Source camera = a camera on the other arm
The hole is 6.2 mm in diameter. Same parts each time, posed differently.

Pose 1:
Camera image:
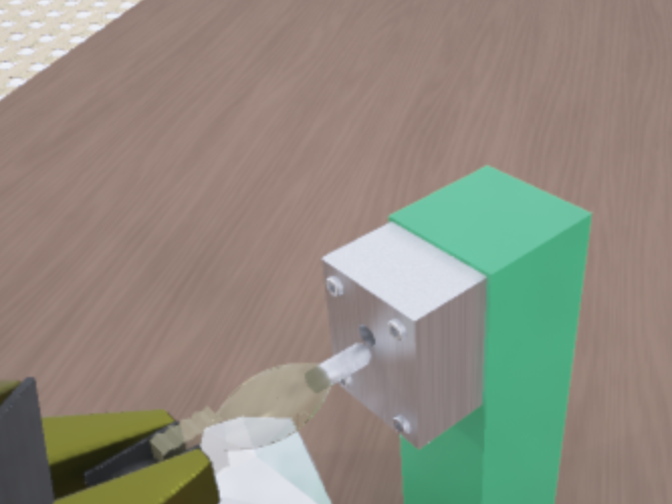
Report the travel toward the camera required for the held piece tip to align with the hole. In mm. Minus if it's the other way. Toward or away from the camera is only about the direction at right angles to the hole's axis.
3.2
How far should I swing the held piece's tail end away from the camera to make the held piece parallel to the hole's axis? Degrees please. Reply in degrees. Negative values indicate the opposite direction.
3
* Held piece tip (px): (365, 351)

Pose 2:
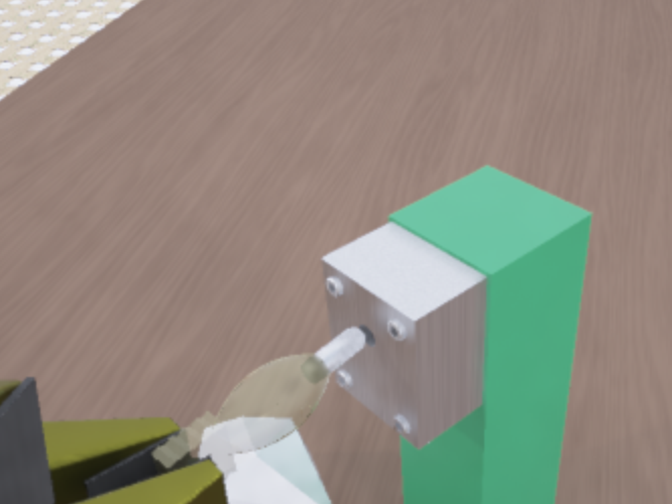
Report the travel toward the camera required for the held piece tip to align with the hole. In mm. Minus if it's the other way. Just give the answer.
-3.4
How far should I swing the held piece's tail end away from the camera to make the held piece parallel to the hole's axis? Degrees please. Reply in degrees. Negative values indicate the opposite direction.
5
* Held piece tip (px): (358, 335)

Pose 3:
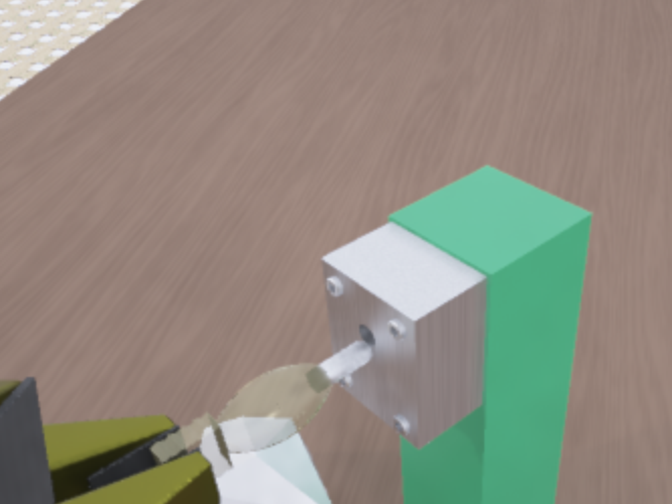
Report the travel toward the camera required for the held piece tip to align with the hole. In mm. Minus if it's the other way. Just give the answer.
3.5
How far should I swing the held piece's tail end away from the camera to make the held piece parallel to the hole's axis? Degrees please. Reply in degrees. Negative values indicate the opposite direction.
-2
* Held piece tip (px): (366, 348)

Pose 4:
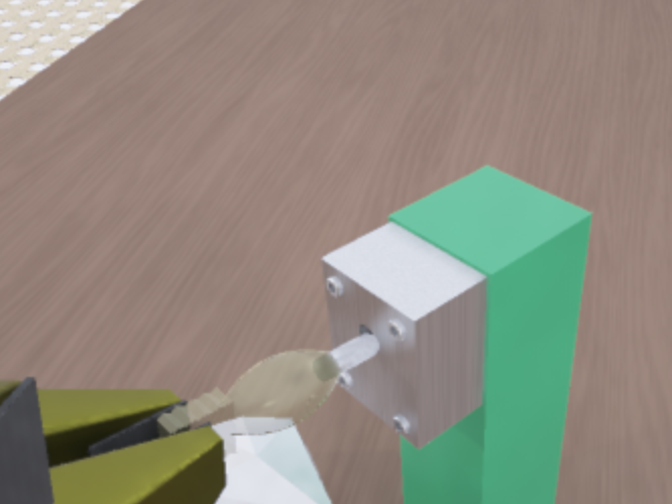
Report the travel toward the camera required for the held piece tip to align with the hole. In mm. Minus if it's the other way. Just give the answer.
-1.8
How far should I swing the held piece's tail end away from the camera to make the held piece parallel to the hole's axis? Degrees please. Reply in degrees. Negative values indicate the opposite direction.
7
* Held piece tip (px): (373, 342)

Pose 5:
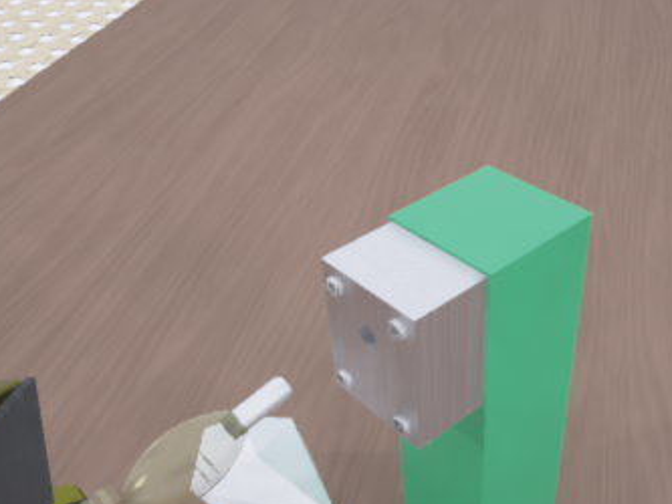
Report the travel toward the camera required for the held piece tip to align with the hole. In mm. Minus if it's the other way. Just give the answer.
0.1
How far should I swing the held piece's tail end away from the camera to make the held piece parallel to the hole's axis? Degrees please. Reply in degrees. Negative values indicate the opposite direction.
-8
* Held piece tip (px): (285, 384)
